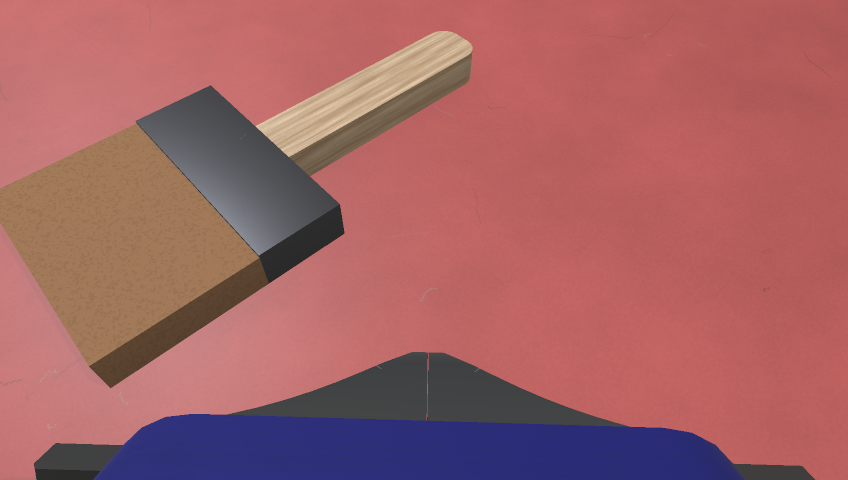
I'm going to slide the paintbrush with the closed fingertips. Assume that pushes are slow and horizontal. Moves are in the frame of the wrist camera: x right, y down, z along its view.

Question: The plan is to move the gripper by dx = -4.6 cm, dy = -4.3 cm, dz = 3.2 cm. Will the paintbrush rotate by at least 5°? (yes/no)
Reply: no
